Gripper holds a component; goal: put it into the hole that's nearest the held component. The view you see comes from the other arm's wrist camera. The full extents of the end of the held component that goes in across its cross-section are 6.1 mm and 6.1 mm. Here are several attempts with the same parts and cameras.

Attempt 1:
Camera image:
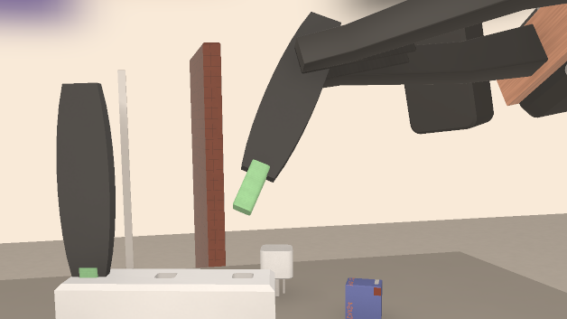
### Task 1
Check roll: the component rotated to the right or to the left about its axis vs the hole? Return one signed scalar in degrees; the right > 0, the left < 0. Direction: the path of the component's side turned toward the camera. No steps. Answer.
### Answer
0

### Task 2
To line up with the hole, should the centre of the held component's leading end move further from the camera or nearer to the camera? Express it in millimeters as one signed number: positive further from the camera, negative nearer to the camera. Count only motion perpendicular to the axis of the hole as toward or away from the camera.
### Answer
0

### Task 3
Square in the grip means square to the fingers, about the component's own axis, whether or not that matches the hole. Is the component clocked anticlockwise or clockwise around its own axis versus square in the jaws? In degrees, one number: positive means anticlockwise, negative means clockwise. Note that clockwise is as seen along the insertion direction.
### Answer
0

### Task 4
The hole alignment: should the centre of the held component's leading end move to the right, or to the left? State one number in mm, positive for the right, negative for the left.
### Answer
0
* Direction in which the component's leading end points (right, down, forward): [-0.40, 0.88, -0.26]

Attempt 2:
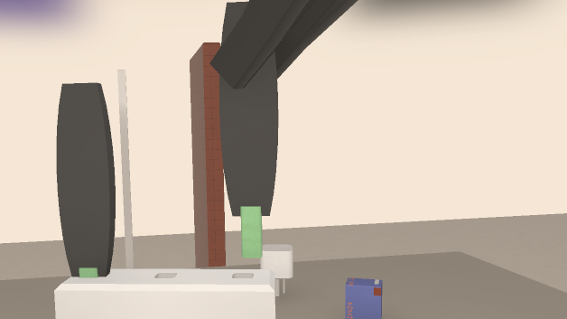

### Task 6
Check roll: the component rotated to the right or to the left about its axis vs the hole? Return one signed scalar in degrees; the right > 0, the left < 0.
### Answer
-1

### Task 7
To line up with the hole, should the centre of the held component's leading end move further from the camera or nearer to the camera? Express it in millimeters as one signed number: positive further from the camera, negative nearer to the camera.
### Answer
3

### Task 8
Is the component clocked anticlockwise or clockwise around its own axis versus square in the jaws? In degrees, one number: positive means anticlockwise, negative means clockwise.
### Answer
24

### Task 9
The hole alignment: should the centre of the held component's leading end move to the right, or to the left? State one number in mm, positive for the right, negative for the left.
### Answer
-3
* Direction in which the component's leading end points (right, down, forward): [0.03, 0.98, 0.21]

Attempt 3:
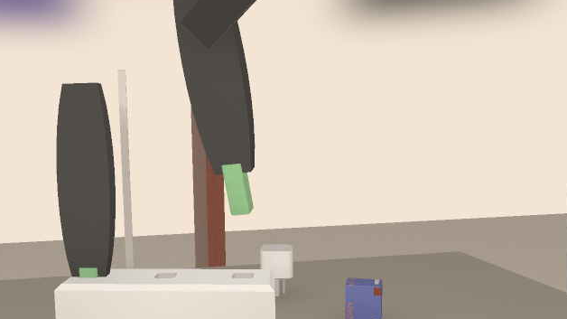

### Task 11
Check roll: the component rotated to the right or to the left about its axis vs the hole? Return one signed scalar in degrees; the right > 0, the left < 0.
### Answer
-13

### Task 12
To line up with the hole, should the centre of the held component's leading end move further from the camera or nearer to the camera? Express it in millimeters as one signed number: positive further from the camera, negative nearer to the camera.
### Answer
2

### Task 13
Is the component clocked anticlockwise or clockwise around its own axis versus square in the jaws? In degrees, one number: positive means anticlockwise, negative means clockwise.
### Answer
-13

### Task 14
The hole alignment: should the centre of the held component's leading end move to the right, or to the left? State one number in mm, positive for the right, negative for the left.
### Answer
0
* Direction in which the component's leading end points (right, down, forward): [0.19, 0.94, 0.29]
